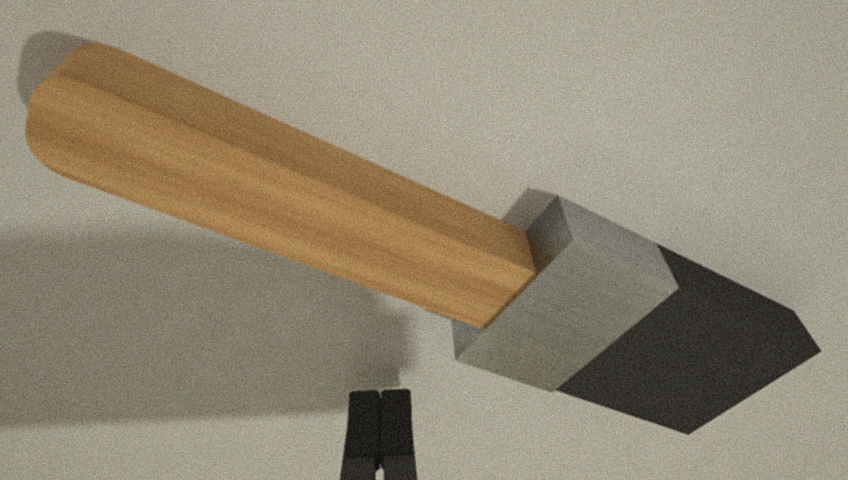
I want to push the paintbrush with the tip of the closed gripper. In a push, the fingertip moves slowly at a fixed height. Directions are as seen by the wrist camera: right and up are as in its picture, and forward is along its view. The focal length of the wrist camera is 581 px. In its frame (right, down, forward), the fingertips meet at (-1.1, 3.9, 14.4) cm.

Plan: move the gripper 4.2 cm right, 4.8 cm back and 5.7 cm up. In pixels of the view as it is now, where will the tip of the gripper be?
(612, 132)

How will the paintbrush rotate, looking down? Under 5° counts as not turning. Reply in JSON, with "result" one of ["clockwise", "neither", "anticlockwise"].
{"result": "clockwise"}
